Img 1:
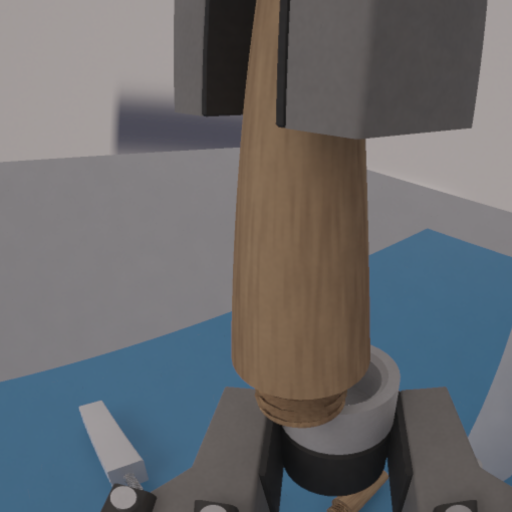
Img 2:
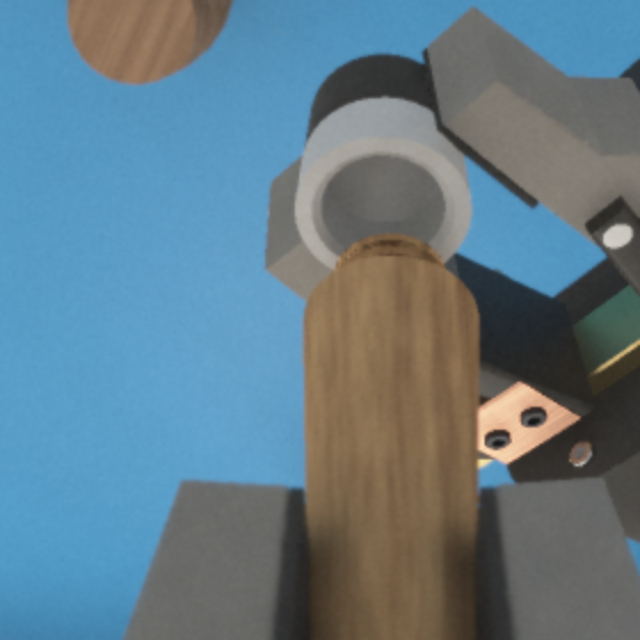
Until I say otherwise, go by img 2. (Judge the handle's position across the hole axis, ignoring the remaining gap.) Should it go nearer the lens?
Yes
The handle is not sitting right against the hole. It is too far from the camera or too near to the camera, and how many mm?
Too far from the camera, by 10 mm.
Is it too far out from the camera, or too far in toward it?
Too far out from the camera, 10 mm.
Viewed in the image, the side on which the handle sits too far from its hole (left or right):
Right
